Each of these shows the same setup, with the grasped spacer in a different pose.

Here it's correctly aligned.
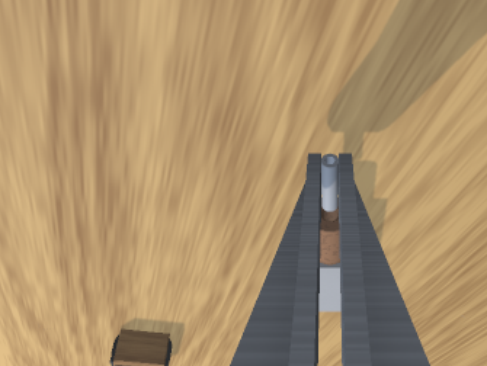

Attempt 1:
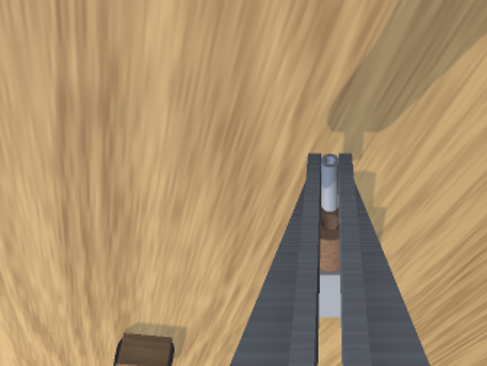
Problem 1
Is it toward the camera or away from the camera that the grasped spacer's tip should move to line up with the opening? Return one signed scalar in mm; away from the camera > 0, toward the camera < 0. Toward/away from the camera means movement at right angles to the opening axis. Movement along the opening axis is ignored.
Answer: -0.1
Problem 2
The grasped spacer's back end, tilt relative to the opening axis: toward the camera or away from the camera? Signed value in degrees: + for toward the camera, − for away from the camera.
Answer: 0
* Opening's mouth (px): [330, 222]

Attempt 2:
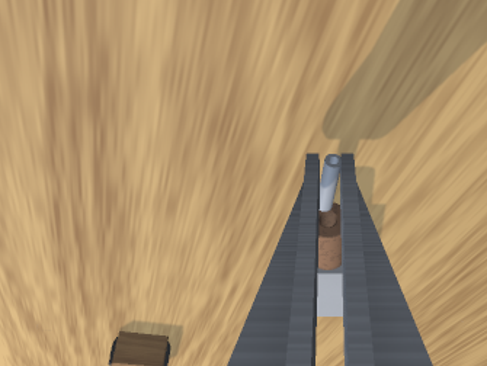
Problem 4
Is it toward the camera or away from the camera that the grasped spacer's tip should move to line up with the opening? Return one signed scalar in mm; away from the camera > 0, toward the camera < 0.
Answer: -2.2
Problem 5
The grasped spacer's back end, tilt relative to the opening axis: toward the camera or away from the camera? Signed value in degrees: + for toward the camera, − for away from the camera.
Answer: 0
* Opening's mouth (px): [327, 219]

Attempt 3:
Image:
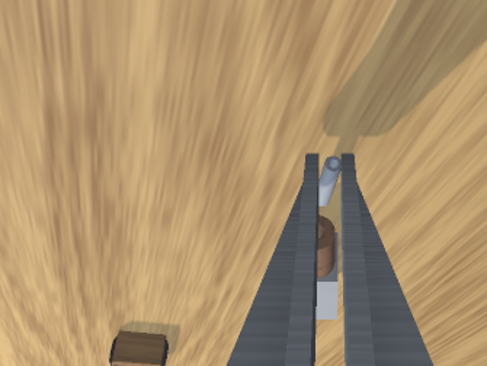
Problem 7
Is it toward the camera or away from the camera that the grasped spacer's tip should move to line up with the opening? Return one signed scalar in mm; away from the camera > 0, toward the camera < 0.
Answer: -3.4
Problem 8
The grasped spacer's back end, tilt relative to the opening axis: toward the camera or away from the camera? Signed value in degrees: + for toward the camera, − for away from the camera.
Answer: 6
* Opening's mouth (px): [315, 232]

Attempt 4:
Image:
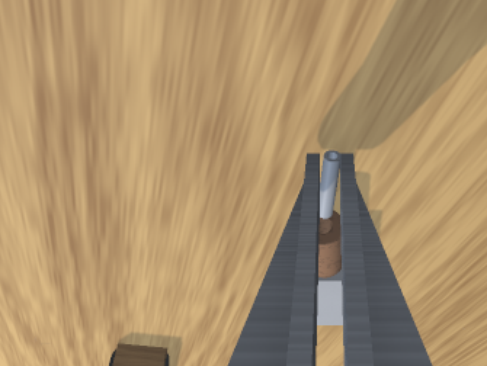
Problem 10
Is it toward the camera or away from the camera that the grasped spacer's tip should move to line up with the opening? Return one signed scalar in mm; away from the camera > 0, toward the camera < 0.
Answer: -1.4
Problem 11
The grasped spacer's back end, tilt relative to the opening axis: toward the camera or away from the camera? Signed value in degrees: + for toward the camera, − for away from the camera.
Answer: -11
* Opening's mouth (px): [323, 225]

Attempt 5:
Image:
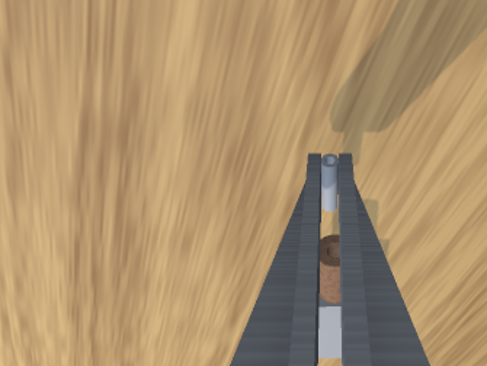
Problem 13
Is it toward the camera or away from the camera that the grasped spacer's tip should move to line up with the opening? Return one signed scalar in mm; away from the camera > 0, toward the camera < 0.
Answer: -2.0
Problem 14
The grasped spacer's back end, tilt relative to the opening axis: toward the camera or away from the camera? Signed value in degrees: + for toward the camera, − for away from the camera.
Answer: 8
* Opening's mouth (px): [334, 250]

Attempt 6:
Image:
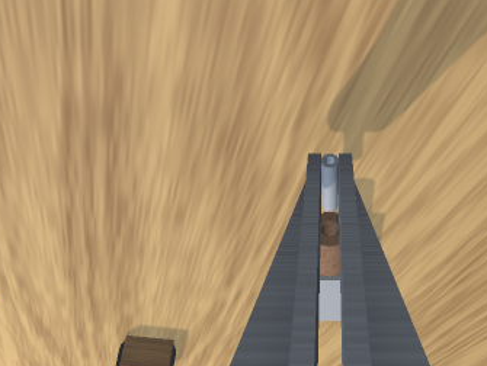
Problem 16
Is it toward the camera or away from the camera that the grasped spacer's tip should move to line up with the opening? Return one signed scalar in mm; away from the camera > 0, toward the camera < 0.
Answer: 0.1
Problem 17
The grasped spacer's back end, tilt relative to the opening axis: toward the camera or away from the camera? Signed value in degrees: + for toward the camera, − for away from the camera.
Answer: 0
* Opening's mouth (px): [329, 228]

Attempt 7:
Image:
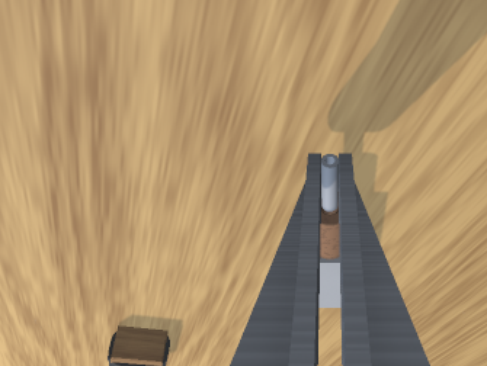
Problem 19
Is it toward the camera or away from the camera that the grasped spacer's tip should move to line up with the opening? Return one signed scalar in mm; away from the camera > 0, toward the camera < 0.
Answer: 0.1
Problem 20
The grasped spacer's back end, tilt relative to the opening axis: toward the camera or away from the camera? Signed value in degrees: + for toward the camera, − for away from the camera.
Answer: 0
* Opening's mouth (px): [329, 206]
